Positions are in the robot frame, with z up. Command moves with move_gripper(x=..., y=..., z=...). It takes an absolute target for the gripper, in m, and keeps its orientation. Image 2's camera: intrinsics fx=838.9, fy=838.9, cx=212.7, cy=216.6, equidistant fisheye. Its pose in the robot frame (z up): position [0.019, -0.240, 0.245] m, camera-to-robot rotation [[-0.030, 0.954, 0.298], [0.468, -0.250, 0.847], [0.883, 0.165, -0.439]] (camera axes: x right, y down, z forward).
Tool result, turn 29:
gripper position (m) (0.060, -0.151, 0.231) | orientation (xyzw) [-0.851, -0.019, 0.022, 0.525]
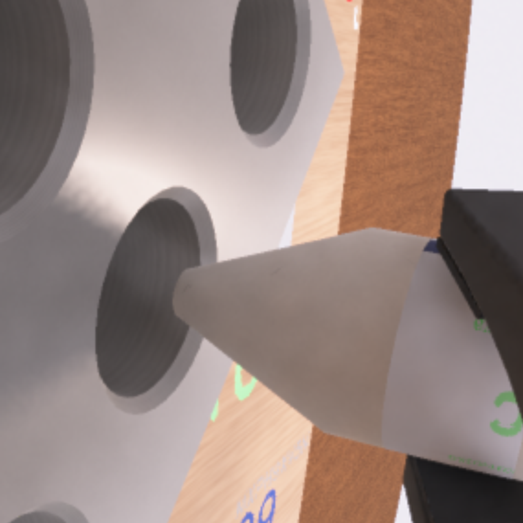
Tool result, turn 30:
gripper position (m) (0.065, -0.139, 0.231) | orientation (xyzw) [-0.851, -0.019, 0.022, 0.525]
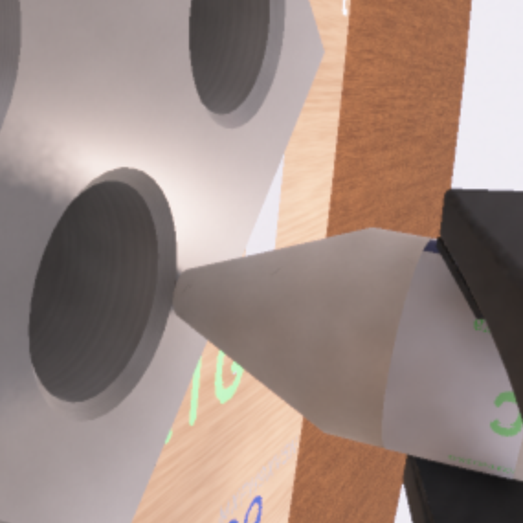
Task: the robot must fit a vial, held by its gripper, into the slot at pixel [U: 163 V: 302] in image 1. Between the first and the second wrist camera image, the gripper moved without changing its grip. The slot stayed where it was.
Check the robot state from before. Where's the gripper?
(0.065, -0.139, 0.231)
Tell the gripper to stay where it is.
move_gripper(x=0.065, y=-0.139, z=0.231)
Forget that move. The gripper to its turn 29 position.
move_gripper(x=0.060, y=-0.151, z=0.231)
